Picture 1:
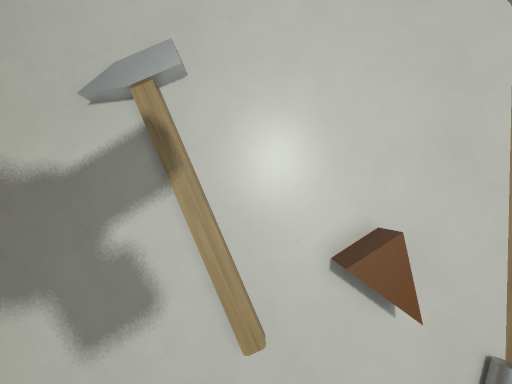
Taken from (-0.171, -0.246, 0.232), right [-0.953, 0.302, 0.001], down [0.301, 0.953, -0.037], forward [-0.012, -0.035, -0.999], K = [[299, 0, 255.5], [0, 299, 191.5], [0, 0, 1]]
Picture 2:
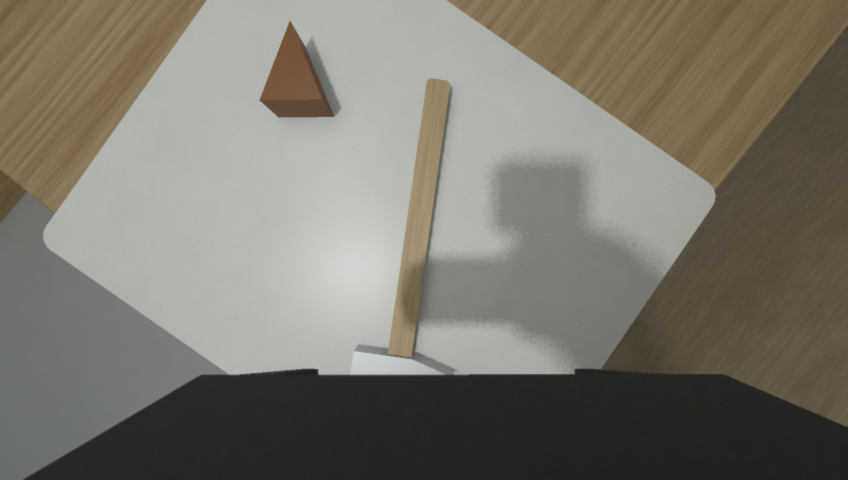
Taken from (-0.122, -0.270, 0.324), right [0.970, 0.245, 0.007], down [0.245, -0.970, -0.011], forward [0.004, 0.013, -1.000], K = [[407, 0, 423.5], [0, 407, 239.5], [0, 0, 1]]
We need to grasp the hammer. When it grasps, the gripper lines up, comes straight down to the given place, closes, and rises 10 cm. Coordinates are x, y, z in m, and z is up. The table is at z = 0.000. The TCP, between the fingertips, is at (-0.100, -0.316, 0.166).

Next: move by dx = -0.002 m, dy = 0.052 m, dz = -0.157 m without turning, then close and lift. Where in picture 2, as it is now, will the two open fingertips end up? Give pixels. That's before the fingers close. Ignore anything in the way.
(383, 243) and (511, 244)

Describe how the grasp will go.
It swings in the fingers, since they grip too far from its center of mass.

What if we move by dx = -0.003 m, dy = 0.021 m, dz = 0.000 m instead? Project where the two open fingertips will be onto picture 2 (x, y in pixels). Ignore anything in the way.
(323, 318) and (579, 319)

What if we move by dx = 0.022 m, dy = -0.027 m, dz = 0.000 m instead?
(356, 457) and (612, 456)
